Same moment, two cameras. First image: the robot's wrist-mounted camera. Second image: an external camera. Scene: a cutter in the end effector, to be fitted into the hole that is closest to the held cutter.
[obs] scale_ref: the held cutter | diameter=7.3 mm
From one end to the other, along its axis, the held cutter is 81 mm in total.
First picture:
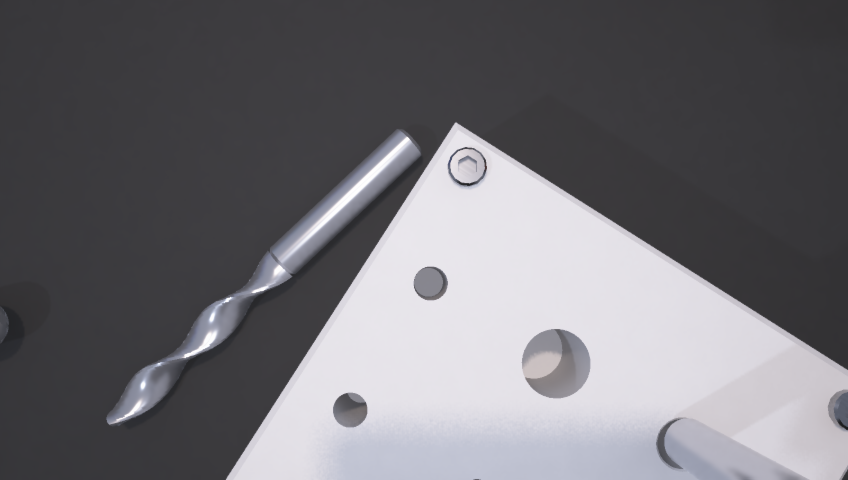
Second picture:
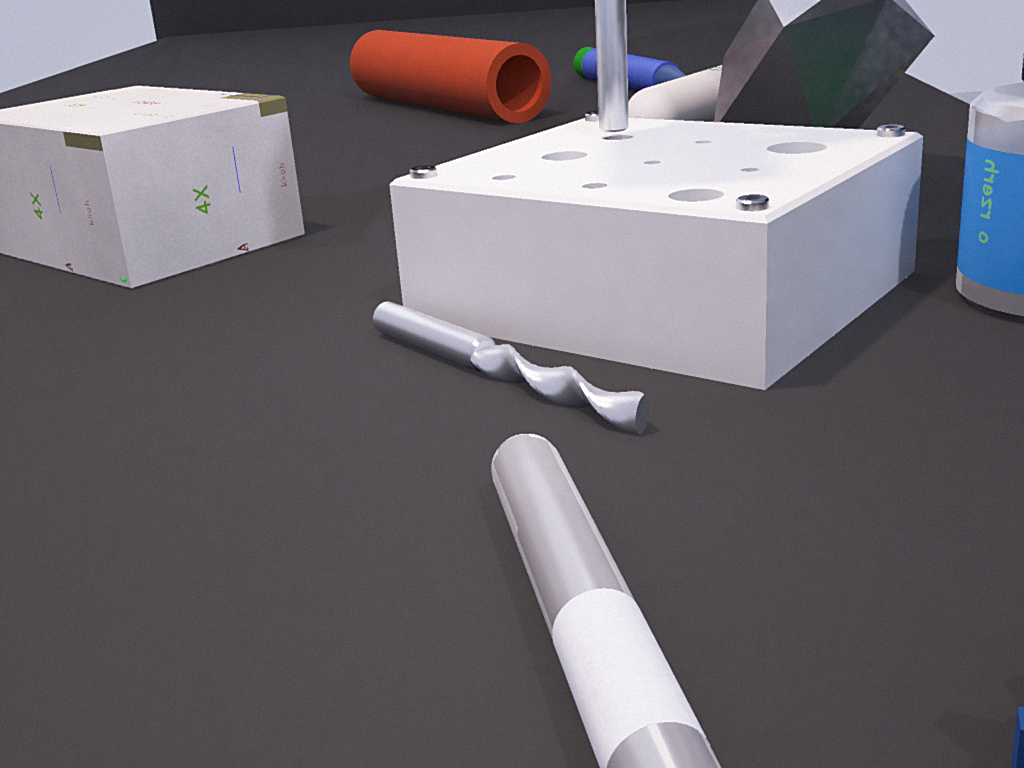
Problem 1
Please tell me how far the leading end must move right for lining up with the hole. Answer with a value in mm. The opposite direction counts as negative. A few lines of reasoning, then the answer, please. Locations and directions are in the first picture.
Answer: Leading end at (686,441), hole at (682,444)
Gap along the axis ≈ 1.7 mm
Pushed straight in, it lands at (681,438)
Its miss has a component of 0.9 px left
Scale that way ≈ 6.39 px/mm
Offset = 0.9 / 6.39 = 0.1 mm
=> +0.1
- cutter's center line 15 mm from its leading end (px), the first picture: (733,470)
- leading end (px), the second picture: (613,130)
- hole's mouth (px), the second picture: (617,136)
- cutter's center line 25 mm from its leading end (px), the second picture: (610,23)
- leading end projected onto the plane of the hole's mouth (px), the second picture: (614,137)
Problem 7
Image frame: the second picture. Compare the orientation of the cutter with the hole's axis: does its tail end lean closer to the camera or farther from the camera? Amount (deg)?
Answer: 0 degrees
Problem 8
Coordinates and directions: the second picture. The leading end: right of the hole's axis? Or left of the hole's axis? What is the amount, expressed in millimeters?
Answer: left, 0.9 mm
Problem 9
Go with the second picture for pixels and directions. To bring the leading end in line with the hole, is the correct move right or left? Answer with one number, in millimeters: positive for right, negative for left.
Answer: +0.9
